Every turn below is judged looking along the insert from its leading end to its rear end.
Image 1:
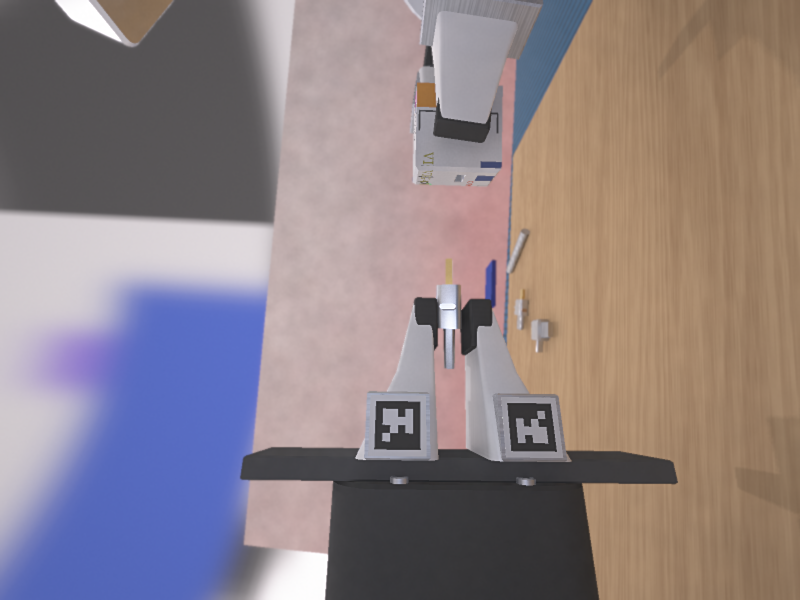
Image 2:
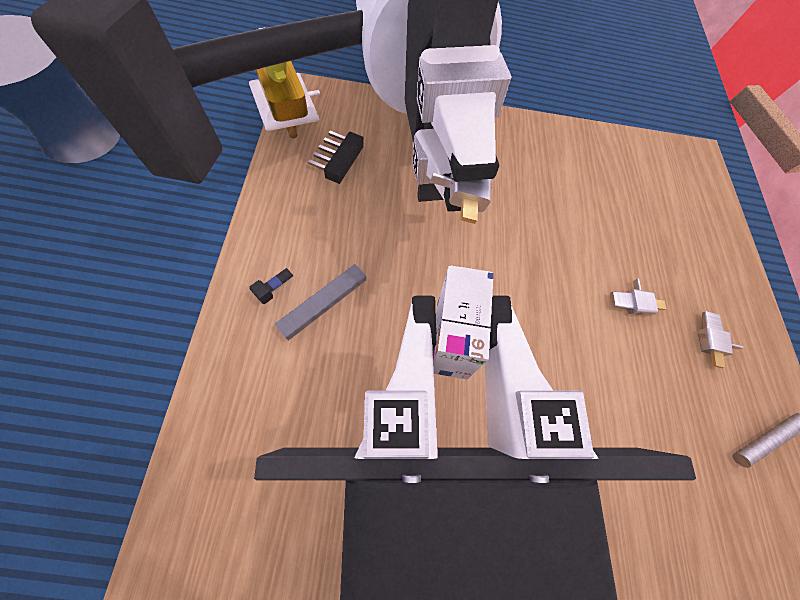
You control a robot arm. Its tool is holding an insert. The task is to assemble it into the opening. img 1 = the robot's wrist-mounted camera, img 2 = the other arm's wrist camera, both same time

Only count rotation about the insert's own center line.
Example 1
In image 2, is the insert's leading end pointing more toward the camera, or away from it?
toward
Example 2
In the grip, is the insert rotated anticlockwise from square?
no
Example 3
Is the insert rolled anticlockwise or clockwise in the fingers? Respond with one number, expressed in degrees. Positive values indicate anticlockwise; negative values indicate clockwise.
-11.7
